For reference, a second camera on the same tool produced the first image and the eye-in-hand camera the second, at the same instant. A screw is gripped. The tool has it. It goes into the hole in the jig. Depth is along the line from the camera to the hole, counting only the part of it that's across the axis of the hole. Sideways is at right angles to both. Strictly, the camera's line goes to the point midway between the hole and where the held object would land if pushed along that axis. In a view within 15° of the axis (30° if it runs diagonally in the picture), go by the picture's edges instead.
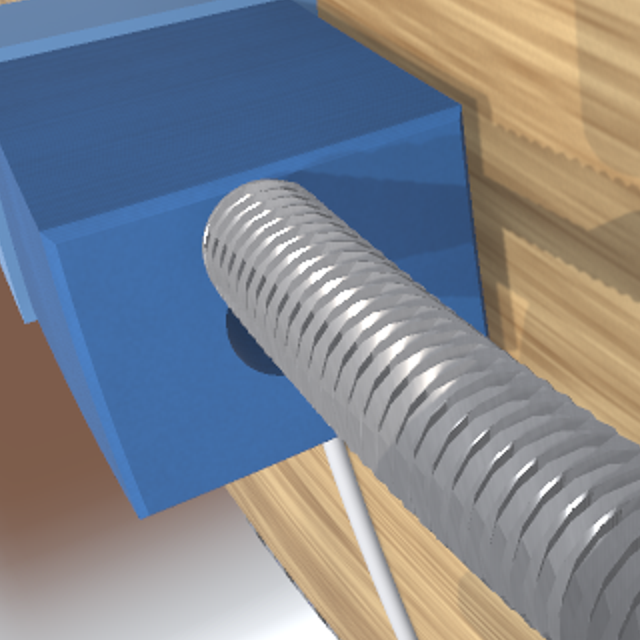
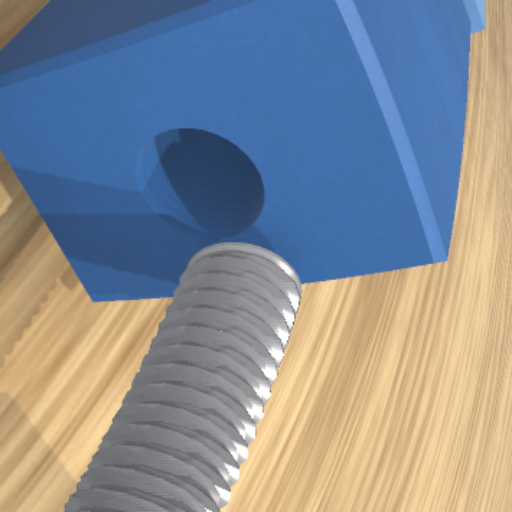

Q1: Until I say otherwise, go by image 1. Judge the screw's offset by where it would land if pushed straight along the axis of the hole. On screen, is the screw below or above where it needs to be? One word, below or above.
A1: above

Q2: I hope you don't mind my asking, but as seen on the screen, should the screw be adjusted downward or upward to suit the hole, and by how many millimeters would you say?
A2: Downward, 3.5 mm

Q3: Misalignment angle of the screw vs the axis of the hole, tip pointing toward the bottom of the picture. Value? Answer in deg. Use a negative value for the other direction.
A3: 0.1

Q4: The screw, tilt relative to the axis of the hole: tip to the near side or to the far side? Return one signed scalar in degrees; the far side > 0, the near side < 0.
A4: 4.5

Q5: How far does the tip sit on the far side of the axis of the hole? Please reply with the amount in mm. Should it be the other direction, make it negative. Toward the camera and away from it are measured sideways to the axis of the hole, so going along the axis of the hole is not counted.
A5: -12.8

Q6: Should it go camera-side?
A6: No.
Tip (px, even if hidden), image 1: x=264, y=242
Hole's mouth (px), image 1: x=291, y=313
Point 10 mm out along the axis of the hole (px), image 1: x=327, y=353
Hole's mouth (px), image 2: x=198, y=185
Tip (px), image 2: x=244, y=282
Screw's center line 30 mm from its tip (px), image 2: x=154, y=492
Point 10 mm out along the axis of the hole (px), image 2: x=168, y=240
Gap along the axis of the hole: 4.1 mm
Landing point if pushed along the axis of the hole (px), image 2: x=254, y=259
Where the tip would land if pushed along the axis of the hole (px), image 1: x=250, y=227
